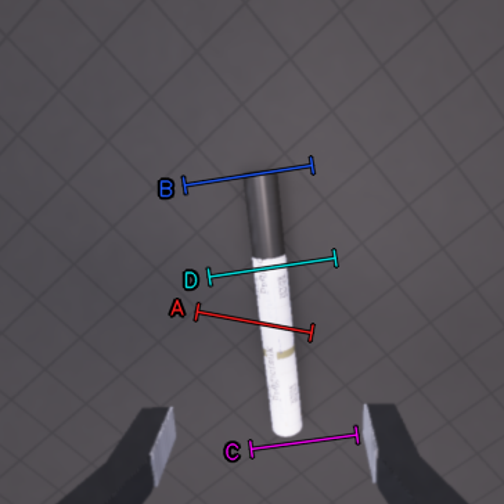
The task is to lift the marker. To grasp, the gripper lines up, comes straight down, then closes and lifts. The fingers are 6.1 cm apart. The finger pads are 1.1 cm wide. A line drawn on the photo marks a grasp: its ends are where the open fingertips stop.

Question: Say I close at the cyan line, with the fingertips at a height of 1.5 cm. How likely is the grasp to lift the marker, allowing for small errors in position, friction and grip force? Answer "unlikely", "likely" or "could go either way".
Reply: unlikely
